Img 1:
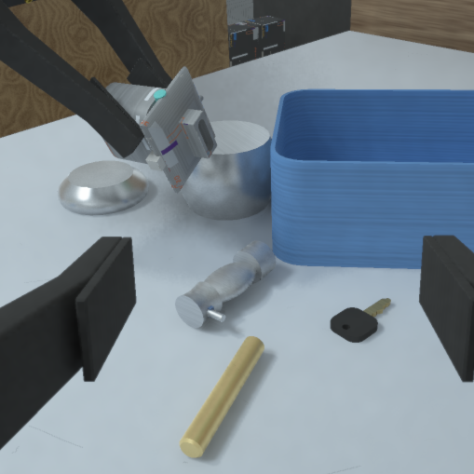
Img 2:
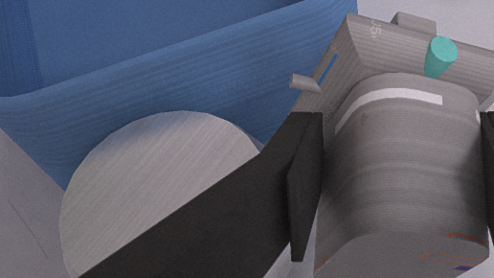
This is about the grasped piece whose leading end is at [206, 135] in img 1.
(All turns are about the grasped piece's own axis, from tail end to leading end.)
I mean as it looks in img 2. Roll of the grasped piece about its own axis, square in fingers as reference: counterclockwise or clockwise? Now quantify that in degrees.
24° clockwise
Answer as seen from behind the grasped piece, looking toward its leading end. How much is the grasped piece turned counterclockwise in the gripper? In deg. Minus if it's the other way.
-24
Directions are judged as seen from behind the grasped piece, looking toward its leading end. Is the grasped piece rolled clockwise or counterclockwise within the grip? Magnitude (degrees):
24° clockwise
